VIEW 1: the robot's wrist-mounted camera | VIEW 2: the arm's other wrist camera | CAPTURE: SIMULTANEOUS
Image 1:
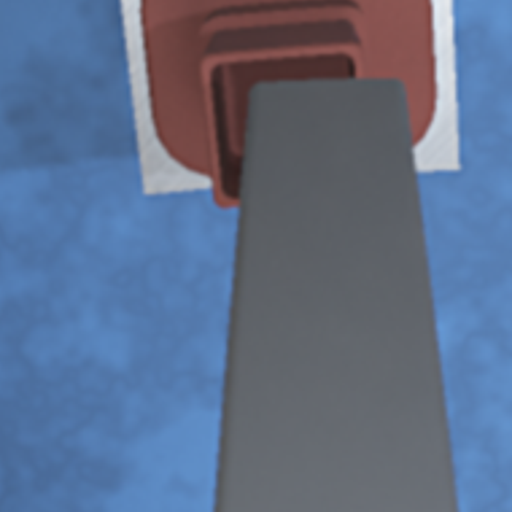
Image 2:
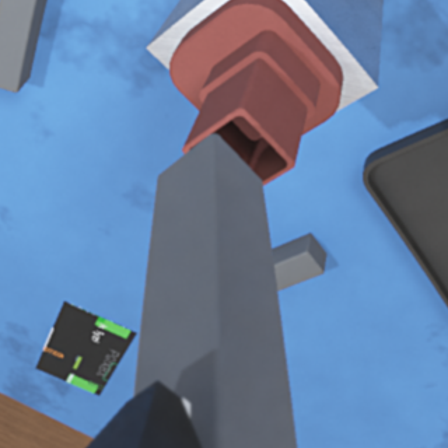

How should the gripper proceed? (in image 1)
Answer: Swing the gripped square peg's tail end 15 deg toward the top of the picture, pivoting on its tip. Move the gripped square peg 5.2 mm left and 0.6 mm toward the bottom of the picture. Then slide it straight in.
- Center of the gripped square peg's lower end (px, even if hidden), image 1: (329, 144)
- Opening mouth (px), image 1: (287, 126)
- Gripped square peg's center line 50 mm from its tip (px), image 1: (334, 382)
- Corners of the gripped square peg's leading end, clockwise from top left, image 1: (256, 86), (398, 81), (398, 201), (265, 205)
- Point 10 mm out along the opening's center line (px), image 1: (286, 140)
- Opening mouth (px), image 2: (237, 157)
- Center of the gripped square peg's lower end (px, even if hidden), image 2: (210, 179)
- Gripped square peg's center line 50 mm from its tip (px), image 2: (211, 304)
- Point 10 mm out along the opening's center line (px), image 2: (230, 179)
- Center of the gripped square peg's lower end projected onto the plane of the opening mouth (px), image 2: (223, 144)
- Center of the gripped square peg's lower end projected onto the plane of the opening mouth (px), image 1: (326, 121)
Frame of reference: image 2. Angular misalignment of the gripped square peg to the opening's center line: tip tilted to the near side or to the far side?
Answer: Far side
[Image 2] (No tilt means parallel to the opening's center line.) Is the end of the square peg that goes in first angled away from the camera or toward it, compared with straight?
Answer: away
